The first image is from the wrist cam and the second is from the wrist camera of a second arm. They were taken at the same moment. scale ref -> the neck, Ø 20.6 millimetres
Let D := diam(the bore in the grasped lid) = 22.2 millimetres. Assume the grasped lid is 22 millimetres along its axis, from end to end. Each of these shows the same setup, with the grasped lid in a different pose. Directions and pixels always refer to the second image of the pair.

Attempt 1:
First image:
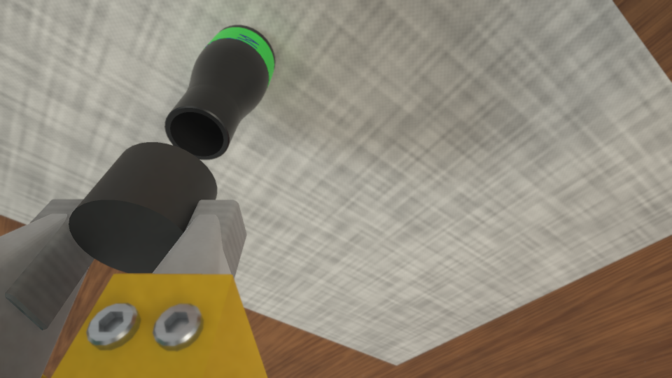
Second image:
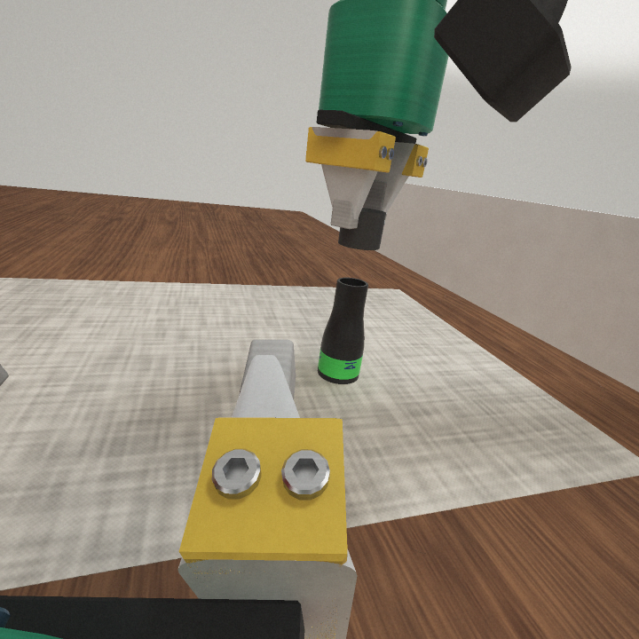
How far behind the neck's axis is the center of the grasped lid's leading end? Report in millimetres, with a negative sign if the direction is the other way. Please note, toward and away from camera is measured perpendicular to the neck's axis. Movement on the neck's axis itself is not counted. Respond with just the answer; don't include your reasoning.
0.0

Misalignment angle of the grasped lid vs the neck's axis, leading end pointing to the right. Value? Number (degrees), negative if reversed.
0

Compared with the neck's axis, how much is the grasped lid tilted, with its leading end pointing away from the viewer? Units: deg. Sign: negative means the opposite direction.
0
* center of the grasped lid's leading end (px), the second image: (358, 245)
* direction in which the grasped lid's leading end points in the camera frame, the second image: [-0.12, 0.91, 0.39]

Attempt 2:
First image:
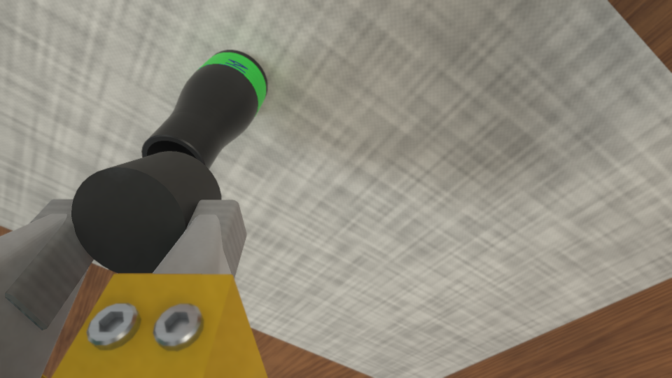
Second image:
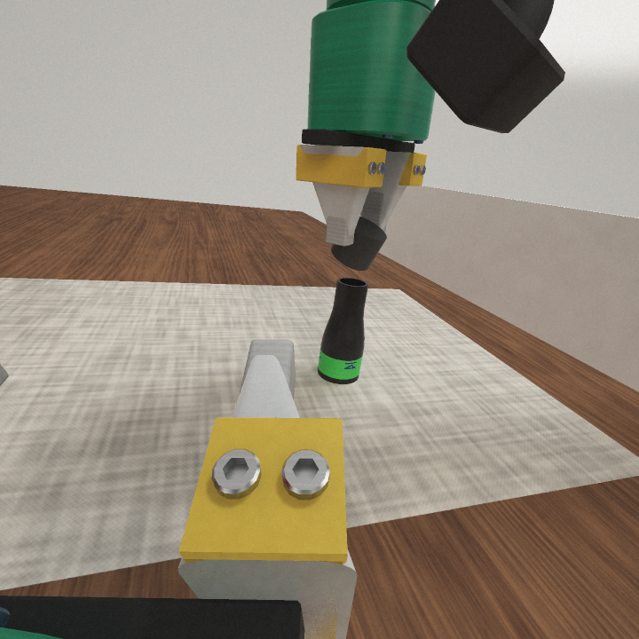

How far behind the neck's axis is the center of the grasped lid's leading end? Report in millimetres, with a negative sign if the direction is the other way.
-7.8

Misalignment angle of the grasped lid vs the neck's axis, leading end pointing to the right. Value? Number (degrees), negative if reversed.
-19

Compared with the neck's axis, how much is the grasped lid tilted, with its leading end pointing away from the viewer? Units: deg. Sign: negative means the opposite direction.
13
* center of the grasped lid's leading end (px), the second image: (349, 257)
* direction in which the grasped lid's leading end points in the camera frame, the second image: [-0.41, 0.71, 0.58]

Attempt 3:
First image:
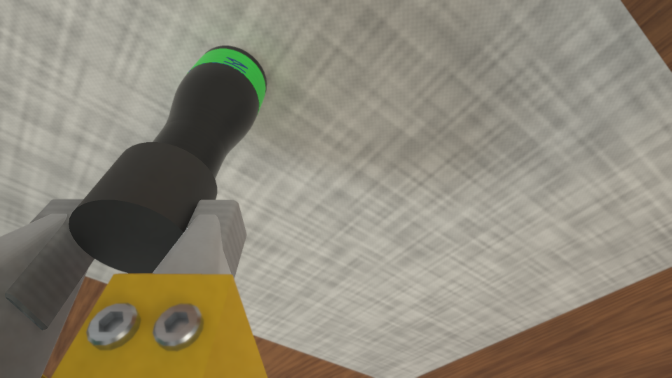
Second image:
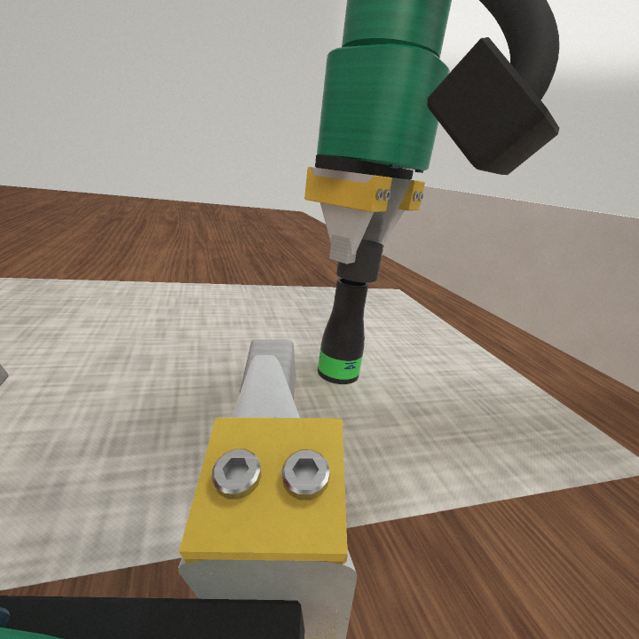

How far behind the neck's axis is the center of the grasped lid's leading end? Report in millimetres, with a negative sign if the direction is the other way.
-2.3

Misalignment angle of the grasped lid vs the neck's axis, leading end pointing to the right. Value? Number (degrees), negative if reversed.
0

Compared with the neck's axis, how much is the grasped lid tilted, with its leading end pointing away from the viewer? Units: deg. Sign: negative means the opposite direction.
0
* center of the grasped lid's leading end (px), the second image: (356, 276)
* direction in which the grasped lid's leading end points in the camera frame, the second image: [-0.12, 0.91, 0.39]

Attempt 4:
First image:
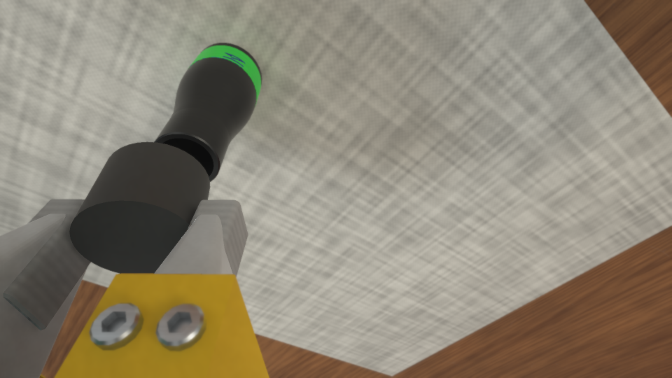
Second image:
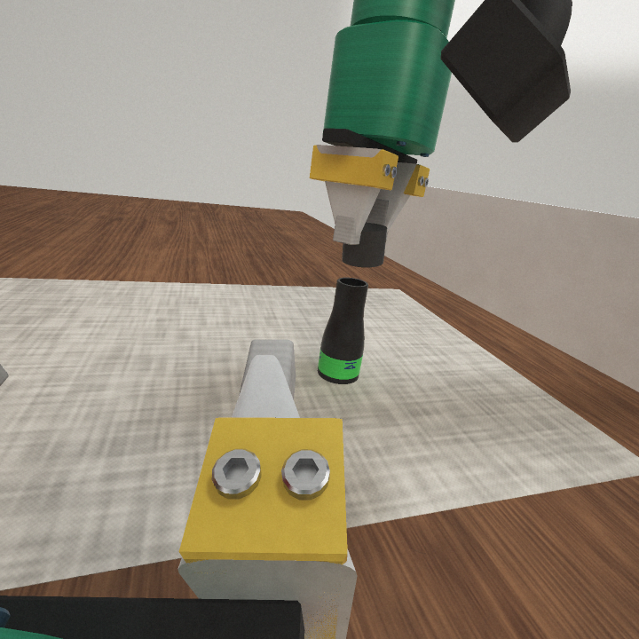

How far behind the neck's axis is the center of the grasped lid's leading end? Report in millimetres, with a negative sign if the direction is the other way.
0.0

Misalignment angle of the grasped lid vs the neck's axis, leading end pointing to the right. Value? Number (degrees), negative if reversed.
5

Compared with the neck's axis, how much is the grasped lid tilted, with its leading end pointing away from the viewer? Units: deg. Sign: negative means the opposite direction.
4
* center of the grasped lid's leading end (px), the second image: (362, 261)
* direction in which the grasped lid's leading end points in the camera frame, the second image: [-0.03, 0.89, 0.45]
